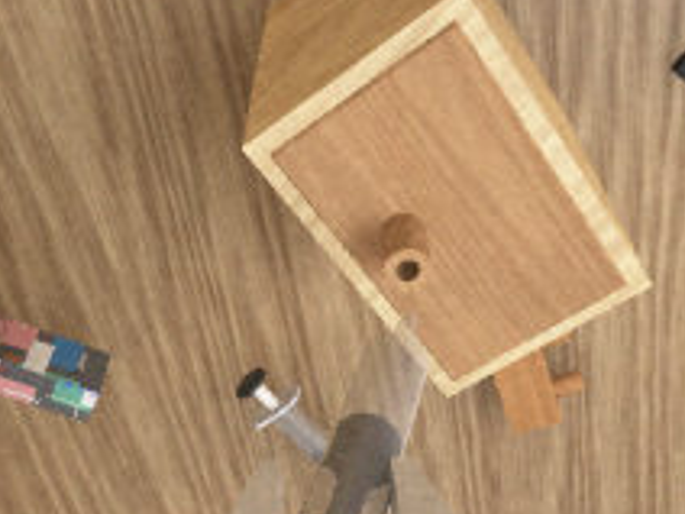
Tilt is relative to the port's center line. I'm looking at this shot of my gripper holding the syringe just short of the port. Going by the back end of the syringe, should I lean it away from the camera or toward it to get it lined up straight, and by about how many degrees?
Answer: Away from the camera, 3.4°
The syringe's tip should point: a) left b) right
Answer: a
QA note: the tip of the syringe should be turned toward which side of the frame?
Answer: Left
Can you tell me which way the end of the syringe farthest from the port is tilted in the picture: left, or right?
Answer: Left
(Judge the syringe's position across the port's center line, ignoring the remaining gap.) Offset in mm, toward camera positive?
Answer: 3.2 mm
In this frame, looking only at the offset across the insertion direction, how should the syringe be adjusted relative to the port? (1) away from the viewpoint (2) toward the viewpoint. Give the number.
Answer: 1
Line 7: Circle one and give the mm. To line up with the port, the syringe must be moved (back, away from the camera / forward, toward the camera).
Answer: Back, away from the camera, 3.2 mm
